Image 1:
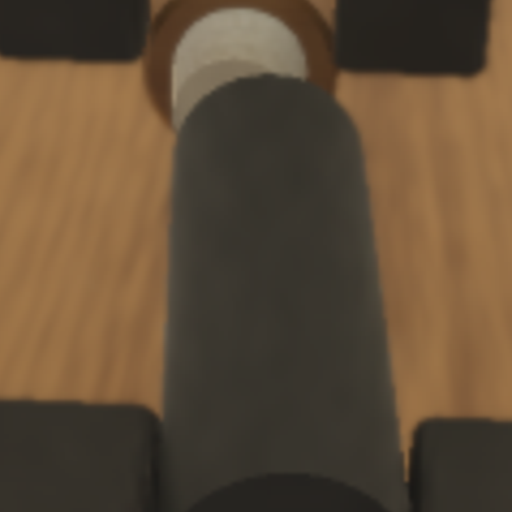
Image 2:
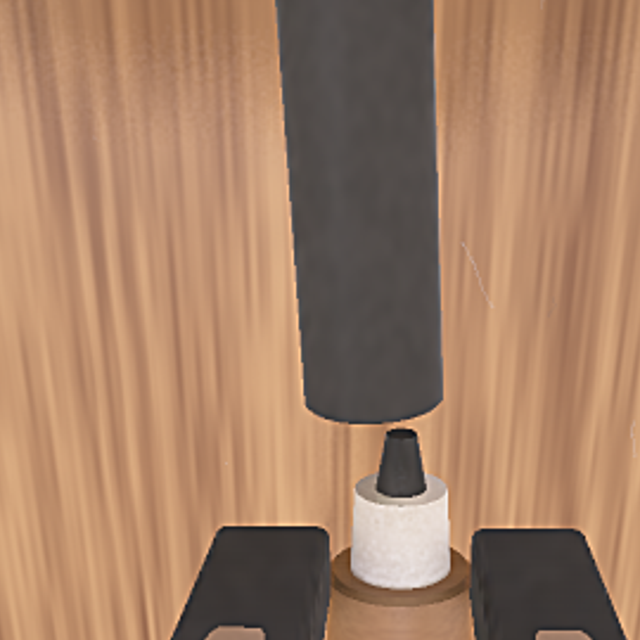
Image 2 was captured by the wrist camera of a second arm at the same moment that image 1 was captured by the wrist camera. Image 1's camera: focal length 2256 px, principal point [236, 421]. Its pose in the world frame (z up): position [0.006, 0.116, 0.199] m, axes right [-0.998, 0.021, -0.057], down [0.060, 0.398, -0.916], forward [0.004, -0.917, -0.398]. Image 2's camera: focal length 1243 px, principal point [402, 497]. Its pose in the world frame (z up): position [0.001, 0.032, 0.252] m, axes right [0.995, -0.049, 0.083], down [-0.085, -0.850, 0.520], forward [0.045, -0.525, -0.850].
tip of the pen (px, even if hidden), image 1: [231, 151]
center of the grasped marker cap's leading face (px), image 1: [268, 161]
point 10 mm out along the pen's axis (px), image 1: [224, 223]
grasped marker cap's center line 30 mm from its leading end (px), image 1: [279, 420]
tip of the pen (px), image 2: [401, 433]
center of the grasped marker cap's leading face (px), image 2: [374, 401]
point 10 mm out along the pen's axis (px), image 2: [402, 319]
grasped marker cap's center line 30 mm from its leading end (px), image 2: [355, 18]
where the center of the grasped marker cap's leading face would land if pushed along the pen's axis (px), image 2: [374, 436]
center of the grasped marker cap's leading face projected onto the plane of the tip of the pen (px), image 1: [269, 139]

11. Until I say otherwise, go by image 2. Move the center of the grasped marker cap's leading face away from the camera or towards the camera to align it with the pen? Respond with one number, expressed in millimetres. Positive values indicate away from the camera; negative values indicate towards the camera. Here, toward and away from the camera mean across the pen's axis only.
1

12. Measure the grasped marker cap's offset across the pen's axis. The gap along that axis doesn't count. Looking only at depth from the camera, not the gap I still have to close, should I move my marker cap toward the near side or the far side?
Toward the far side.
